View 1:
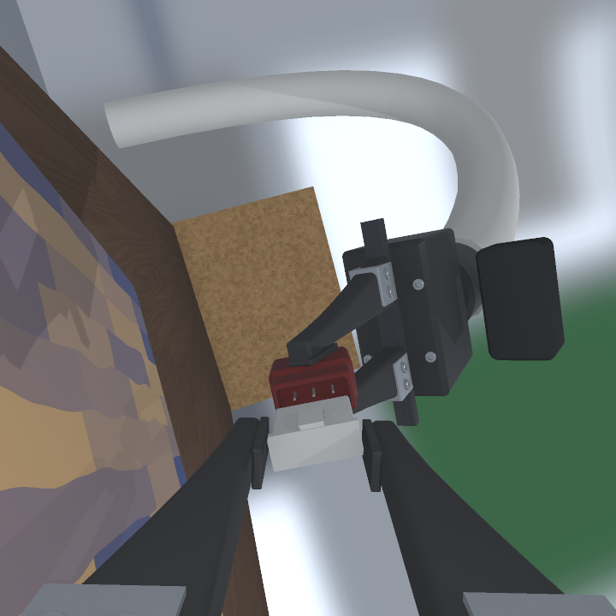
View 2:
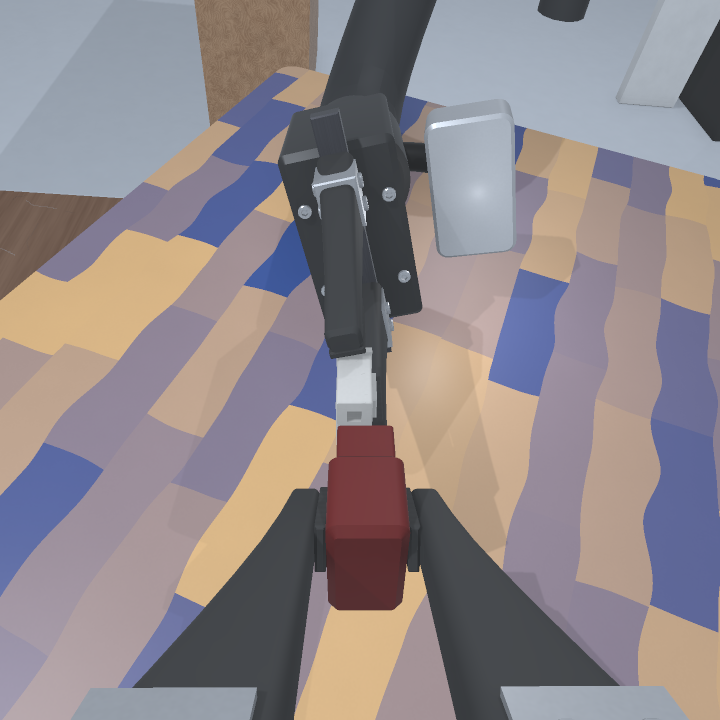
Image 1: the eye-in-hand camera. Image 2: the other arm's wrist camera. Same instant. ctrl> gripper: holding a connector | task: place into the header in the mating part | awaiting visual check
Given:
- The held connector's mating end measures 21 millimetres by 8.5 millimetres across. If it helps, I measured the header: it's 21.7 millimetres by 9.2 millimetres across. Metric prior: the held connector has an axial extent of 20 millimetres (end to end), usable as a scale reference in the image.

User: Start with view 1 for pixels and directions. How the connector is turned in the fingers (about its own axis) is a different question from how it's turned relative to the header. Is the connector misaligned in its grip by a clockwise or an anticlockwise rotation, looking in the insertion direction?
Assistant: Anticlockwise
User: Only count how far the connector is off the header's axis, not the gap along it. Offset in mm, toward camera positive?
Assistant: -2.4 mm
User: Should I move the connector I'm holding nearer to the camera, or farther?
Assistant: I should move it nearer.
